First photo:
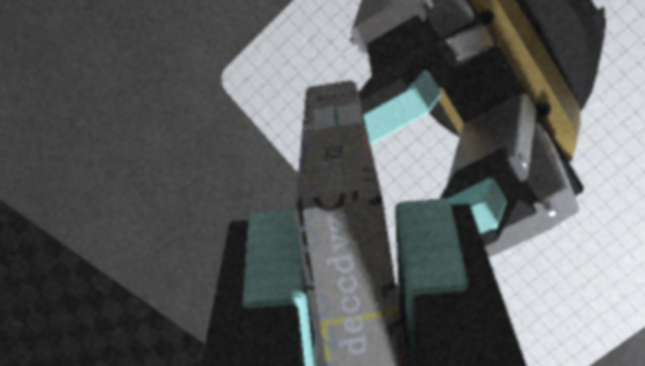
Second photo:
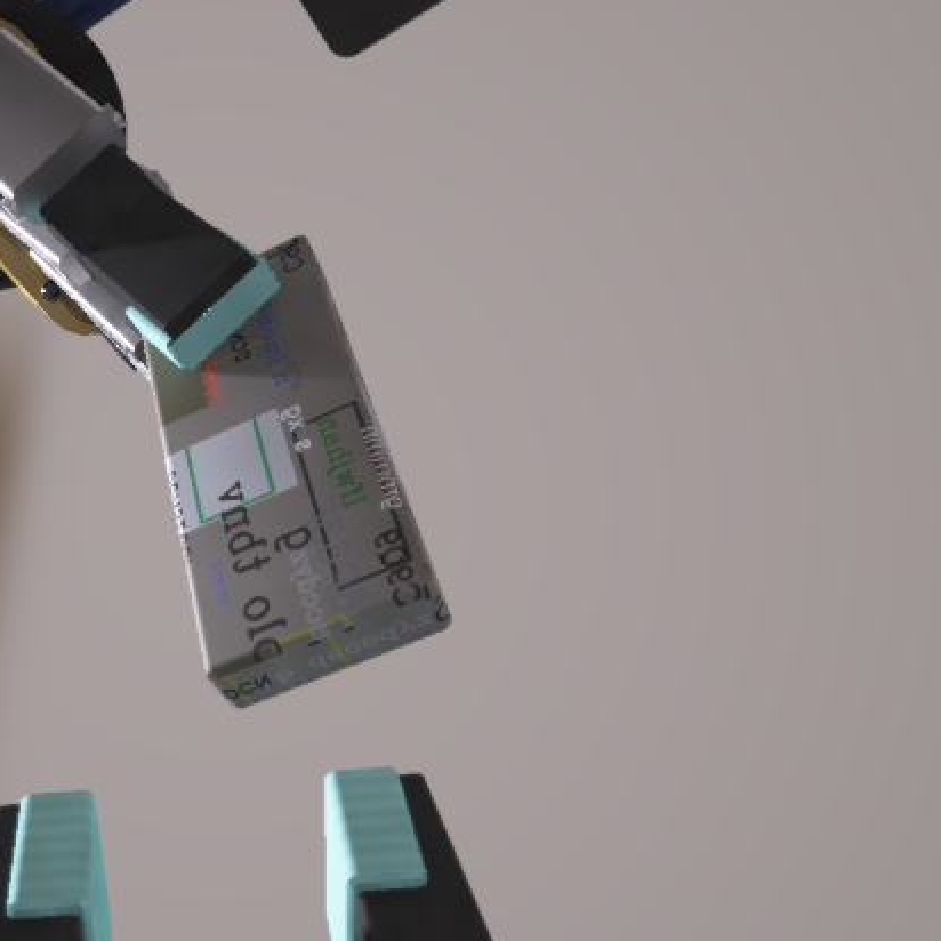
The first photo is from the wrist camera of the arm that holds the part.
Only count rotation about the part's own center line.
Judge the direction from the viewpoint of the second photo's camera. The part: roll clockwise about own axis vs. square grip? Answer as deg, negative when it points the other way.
5

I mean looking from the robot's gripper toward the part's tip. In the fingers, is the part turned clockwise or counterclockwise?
Counterclockwise

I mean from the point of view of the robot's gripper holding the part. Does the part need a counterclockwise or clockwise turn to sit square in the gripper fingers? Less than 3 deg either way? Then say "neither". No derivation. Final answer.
Clockwise
